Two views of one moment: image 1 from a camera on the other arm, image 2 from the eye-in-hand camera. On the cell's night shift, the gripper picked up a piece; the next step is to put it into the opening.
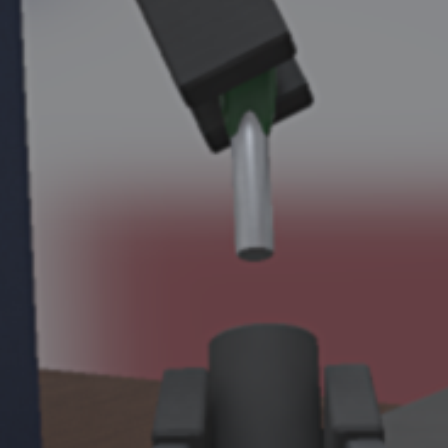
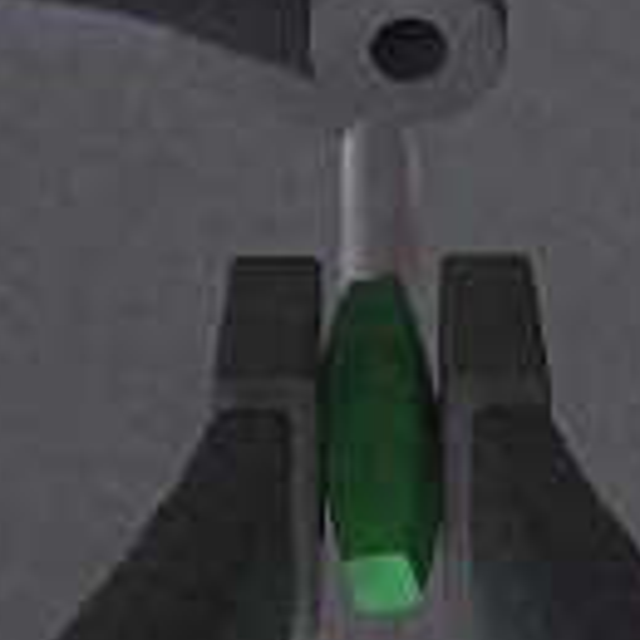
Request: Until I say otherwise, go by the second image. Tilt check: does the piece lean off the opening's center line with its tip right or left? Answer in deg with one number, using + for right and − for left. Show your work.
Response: Tip at (379, 146)
30 mm back along its center line: (382, 492)
If it were straight, that would be at (382, 492)
The difference has a component of 0.0 px right
At about 18.49 px/mm, that's 0.0 / 18.49 = 0.0 mm
Its back end leans asin(0.0 / 30) = 0° that way
=> 0

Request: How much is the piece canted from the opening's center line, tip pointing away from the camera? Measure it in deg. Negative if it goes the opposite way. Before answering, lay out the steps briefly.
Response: Tip at (379, 146)
30 mm back along its center line: (382, 492)
If it were straight, that would be at (382, 492)
The difference has a component of 0.0 px away from the camera
At about 12.9 px/mm, that's 0.0 / 12.9 = 0.0 mm
Its back end leans asin(0.0 / 30) = 0° that way
=> 0
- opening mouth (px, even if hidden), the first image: (262, 341)
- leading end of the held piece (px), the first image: (255, 254)
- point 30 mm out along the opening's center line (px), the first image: (252, 109)
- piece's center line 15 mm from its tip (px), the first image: (249, 138)
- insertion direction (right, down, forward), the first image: [0.05, 0.96, -0.27]
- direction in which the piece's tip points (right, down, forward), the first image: [0.05, 0.96, -0.27]
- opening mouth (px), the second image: (409, 49)
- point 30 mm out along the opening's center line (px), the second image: (416, 365)
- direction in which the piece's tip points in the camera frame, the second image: [0.00, -0.69, 0.72]
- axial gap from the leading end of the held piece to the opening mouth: 10.1 mm
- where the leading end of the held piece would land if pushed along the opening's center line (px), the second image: (378, 49)
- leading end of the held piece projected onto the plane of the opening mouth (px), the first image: (258, 335)
